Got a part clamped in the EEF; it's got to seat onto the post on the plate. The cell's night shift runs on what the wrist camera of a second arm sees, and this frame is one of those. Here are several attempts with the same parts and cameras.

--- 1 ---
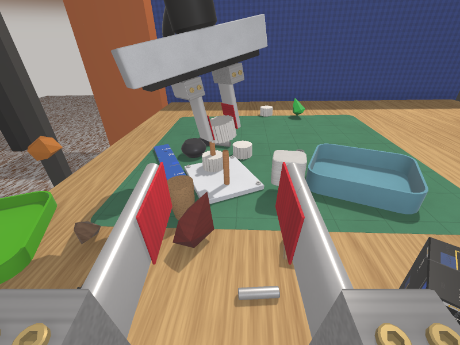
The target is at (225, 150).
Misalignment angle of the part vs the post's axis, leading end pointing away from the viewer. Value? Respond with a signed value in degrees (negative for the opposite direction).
3
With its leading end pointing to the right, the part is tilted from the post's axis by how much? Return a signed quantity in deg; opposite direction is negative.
10
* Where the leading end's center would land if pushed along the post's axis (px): (223, 149)
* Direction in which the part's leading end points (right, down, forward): [0.20, 0.82, 0.54]

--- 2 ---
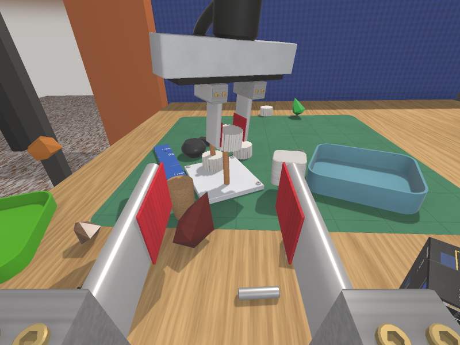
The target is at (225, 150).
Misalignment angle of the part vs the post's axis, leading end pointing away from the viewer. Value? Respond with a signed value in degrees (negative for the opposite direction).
2
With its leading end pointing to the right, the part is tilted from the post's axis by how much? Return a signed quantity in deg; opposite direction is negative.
-6
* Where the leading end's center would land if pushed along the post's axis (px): (228, 150)
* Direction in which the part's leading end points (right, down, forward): [-0.08, 0.84, 0.53]

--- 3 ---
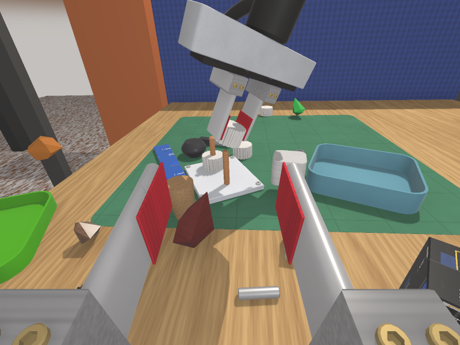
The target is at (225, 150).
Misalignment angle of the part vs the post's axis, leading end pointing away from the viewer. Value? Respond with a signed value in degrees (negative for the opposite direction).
1
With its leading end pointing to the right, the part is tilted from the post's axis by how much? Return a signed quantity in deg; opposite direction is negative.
-22
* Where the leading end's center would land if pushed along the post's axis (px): (227, 151)
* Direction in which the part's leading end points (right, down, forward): [-0.35, 0.81, 0.48]

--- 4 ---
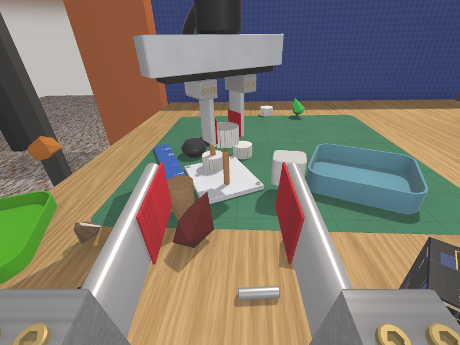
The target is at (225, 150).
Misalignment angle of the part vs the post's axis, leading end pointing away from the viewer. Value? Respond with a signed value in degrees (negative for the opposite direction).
0
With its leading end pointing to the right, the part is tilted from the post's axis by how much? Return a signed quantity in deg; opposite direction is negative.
0
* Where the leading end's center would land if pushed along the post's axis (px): (225, 150)
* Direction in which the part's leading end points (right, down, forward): [0.03, 0.87, 0.50]

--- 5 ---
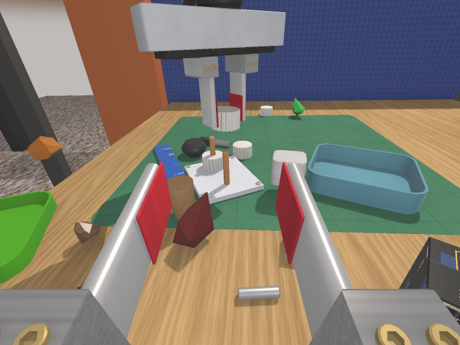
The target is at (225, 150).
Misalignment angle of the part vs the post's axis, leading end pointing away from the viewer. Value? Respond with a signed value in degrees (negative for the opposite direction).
-2
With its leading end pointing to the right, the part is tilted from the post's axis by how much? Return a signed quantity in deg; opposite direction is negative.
-2
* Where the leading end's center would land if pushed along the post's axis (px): (226, 150)
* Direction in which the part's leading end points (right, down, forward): [-0.01, 0.88, 0.47]

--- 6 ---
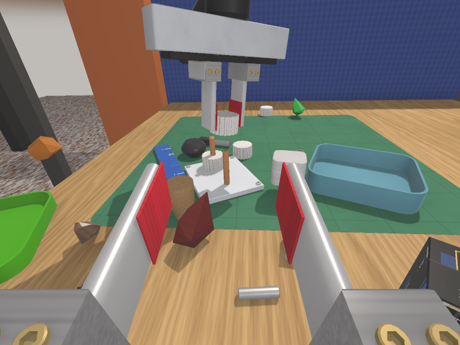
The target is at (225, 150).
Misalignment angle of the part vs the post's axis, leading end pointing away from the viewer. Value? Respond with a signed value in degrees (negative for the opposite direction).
-3
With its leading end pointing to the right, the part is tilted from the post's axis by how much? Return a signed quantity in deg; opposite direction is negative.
-5
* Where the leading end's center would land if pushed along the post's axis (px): (224, 149)
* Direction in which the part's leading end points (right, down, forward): [-0.05, 0.89, 0.45]

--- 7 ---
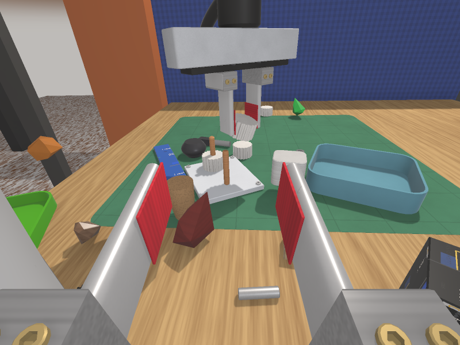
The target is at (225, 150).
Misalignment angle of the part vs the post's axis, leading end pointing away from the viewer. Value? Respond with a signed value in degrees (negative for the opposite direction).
5
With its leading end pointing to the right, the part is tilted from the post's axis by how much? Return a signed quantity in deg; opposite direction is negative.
-17
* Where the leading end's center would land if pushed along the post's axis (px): (239, 145)
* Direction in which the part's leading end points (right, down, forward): [-0.26, 0.79, 0.56]

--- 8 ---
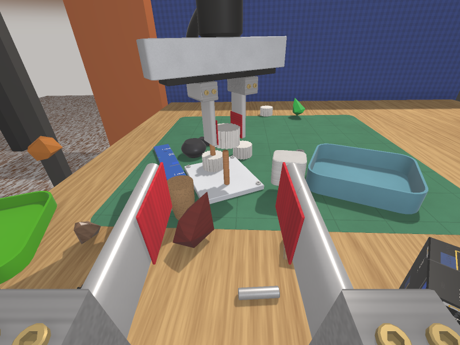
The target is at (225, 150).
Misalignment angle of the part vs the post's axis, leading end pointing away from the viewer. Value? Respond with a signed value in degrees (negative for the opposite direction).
-1
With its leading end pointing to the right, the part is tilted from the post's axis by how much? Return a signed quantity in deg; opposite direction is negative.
-1
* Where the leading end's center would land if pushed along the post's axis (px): (226, 149)
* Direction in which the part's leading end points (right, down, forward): [0.00, 0.87, 0.48]
